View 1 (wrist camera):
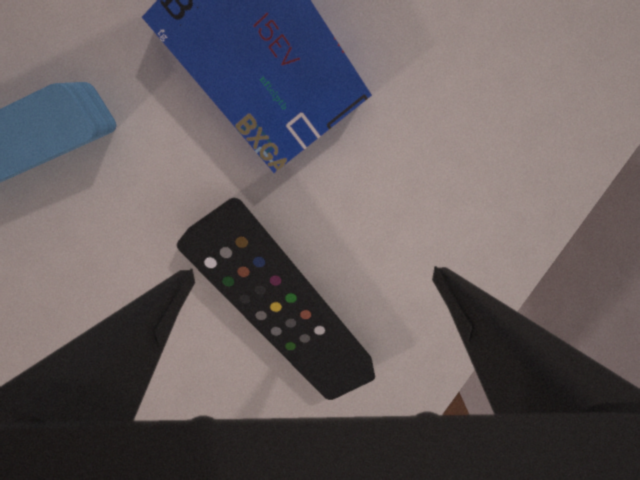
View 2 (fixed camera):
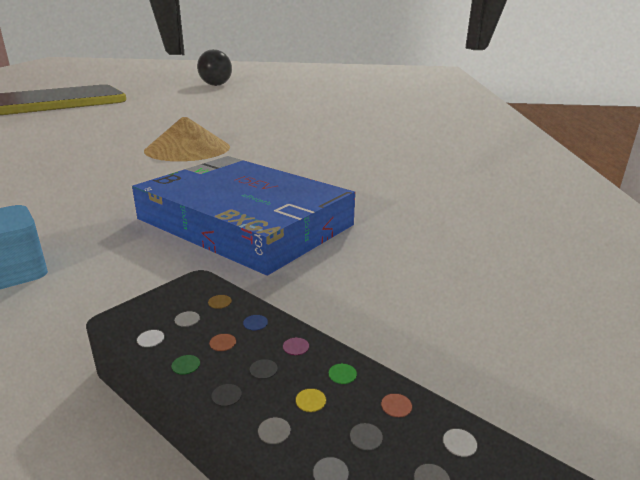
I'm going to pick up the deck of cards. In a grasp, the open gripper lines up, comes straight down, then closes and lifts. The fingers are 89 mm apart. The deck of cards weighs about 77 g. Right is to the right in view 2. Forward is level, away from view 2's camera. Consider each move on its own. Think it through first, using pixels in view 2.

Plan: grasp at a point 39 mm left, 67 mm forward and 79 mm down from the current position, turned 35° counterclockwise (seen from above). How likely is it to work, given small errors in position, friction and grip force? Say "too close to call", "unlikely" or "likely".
Open fingertips: (171, 237) and (308, 183)
Their height above the table: 7 mm
Way in: clear.
The fingers overlap it by 10 mm from their tips.
Width at the pads: 61 mm
Once gripped, the pads press on it head-on.
Weight: about 77 g
Center of mass: (244, 205), 1 mm horizontally from the middle of where it's gripped
The pads can hold that.
Answer: likely

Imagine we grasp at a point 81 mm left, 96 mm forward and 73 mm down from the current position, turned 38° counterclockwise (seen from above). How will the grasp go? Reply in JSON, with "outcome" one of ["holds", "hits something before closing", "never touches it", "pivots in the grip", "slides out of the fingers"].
Open fingertips: (102, 197) and (236, 154)
Their height above the table: 13 mm
Way in: clear.
Between the pads: nothing. They close 3 mm to the side of it.
Answer: {"outcome": "never touches it"}

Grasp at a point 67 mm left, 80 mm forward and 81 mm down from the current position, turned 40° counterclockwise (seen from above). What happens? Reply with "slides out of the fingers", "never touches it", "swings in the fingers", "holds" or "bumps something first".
Open fingertips: (124, 229) and (255, 176)
Their height above the table: 5 mm
Way in: clear.
The fingers overlap it by 12 mm from their tips.
Width at the pads: 61 mm
Once gripped, the pads press on it head-on.
Weight: about 77 g
Center of mass: (244, 205), 30 mm horizontally from the middle of where it's gripped
The pads can hold that.
Answer: holds

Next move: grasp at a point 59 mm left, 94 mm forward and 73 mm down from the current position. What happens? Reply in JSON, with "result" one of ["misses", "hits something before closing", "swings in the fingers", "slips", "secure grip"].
Open fingertips: (130, 182) and (299, 169)
Their height above the table: 13 mm
Way in: clear.
The fingers overlap it by 4 mm from their tips.
They meet a corner or a slope.
That's too steep for friction to hold.
Answer: {"result": "slips"}

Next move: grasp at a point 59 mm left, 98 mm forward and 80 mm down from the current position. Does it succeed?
Open fingertips: (134, 190) and (299, 178)
Their height above the table: 7 mm
Way in: clear.
The fingers overlap it by 11 mm from their tips.
They meet a corner or a slope.
That's too steep for friction to hold.
Answer: No
